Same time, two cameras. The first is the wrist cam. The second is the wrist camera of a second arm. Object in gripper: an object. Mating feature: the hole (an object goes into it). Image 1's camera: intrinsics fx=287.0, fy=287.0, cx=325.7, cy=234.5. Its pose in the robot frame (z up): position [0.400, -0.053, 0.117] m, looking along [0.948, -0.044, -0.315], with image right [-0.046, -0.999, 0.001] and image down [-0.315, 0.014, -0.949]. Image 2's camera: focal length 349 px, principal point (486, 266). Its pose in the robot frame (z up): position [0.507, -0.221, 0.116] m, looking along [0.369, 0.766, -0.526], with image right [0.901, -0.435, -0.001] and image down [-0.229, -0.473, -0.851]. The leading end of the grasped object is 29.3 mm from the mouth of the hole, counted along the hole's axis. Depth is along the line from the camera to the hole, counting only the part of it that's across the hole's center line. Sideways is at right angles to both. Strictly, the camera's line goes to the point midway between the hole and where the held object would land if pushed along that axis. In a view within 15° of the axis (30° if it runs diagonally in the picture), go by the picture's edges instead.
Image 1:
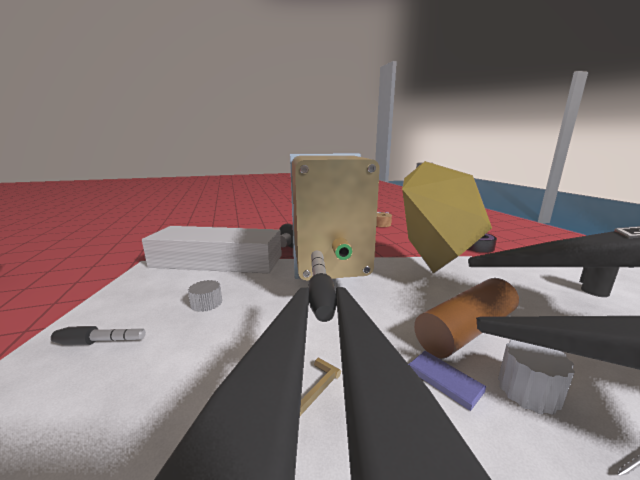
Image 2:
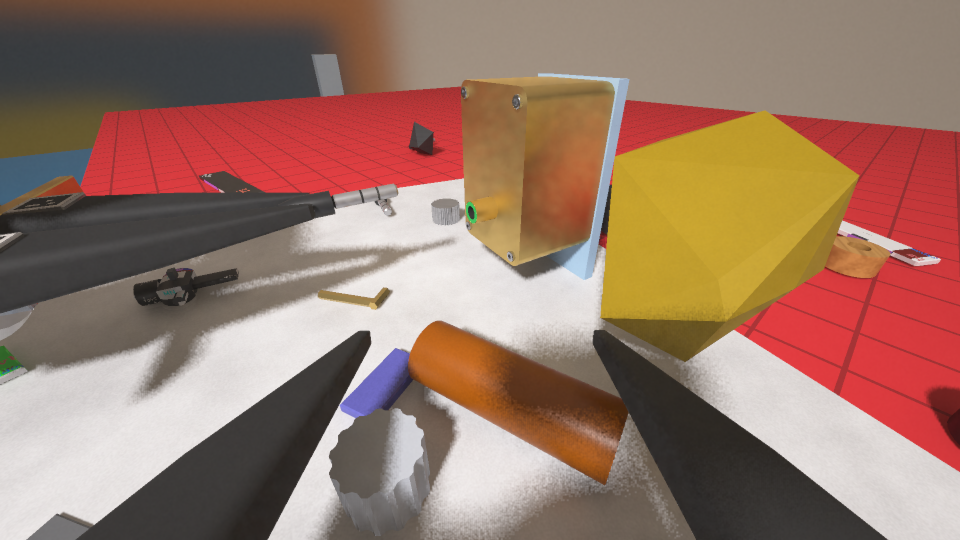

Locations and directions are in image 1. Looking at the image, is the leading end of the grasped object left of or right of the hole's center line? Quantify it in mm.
left, 15.0 mm
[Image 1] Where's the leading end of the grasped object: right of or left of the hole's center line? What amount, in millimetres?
left, 15.0 mm
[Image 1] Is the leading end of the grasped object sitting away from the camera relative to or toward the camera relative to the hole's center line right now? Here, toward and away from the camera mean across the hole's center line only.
toward
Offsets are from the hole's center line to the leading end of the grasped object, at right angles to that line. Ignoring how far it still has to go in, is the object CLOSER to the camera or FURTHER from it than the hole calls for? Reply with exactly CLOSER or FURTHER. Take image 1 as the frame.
CLOSER
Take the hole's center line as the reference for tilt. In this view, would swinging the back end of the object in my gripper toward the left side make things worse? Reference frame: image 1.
Yes
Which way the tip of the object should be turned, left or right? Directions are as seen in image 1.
It should be turned to the left.
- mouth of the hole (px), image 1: (343, 252)
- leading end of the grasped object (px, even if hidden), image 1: (316, 255)
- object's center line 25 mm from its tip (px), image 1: (320, 278)
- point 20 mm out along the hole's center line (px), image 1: (351, 264)
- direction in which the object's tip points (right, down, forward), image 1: [-0.09, -0.35, 0.93]
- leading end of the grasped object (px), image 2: (396, 189)
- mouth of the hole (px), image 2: (471, 212)
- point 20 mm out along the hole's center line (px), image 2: (434, 221)
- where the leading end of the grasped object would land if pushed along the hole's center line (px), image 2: (450, 179)
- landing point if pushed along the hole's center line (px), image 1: (310, 237)
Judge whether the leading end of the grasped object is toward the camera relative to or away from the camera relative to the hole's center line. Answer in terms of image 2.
away
